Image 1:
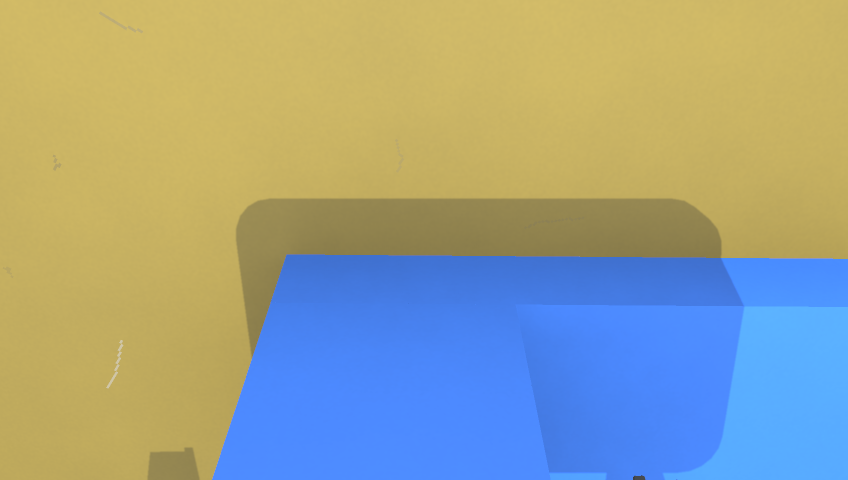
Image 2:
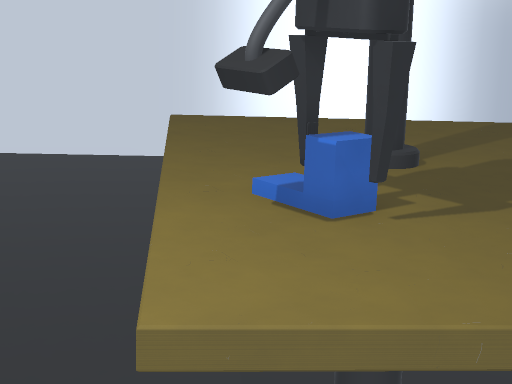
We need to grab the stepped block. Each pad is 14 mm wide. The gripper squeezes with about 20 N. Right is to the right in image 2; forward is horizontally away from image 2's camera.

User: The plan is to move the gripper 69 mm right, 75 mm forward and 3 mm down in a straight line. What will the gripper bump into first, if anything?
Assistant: Nothing
